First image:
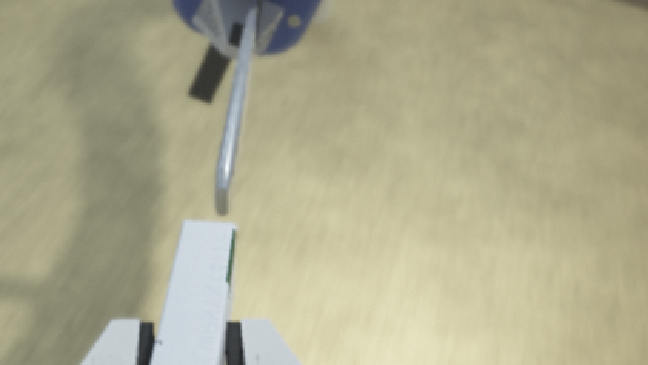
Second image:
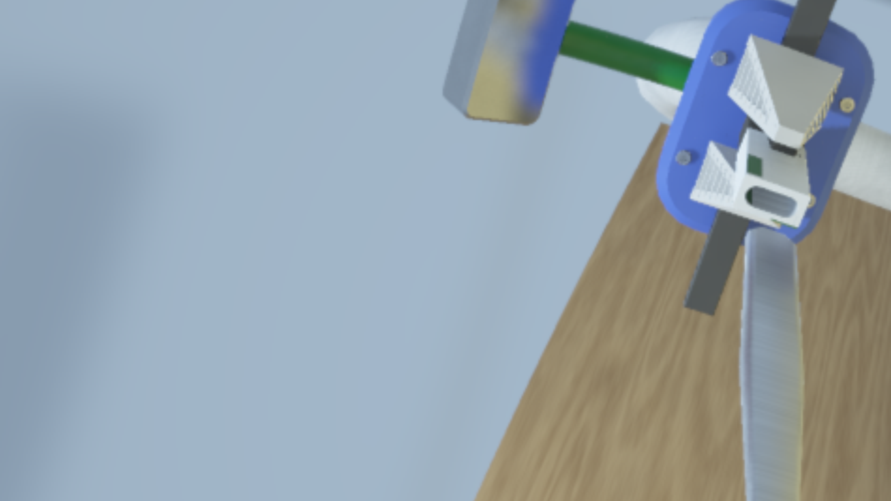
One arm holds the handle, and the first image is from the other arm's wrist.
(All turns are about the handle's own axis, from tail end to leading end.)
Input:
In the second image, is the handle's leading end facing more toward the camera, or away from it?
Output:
away
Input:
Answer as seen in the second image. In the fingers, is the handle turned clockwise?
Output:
yes
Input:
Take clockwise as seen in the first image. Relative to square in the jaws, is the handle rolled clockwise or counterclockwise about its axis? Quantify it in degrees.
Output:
counterclockwise, 21 degrees
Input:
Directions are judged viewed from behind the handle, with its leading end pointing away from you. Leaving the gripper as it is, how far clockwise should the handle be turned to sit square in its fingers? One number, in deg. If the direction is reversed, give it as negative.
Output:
-21
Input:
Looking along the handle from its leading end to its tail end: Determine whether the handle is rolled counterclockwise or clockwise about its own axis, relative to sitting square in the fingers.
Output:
counterclockwise
